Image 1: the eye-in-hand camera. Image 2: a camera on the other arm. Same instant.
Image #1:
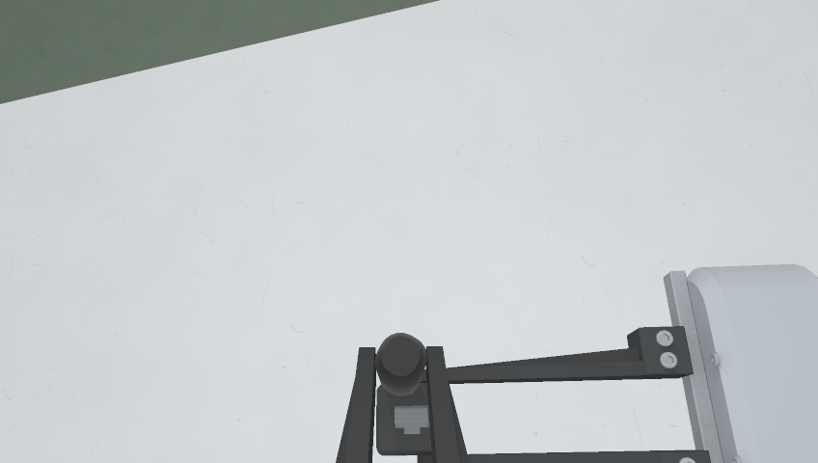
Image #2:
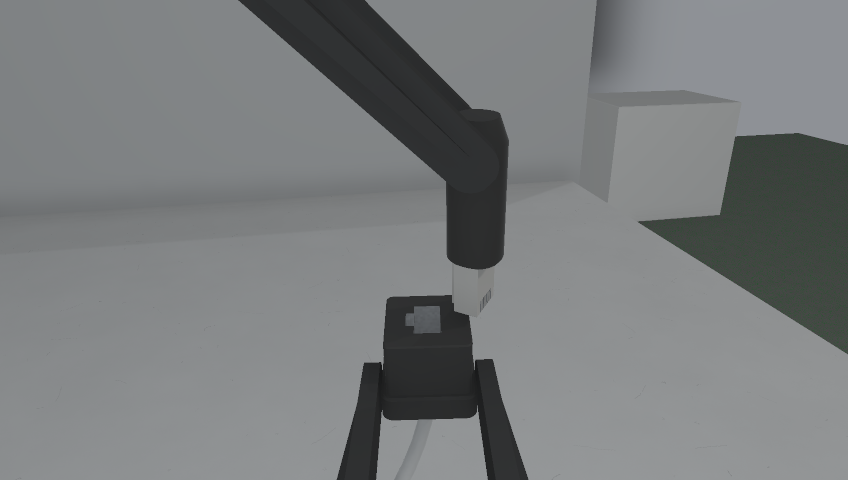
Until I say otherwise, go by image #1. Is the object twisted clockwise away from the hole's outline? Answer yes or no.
Yes
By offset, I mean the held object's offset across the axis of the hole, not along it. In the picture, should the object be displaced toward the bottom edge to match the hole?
Yes
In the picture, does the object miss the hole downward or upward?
It misses upward in the picture.
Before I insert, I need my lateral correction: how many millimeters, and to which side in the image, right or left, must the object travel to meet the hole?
3.8 mm, right
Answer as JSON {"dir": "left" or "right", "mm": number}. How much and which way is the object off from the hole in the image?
{"dir": "left", "mm": 3.8}
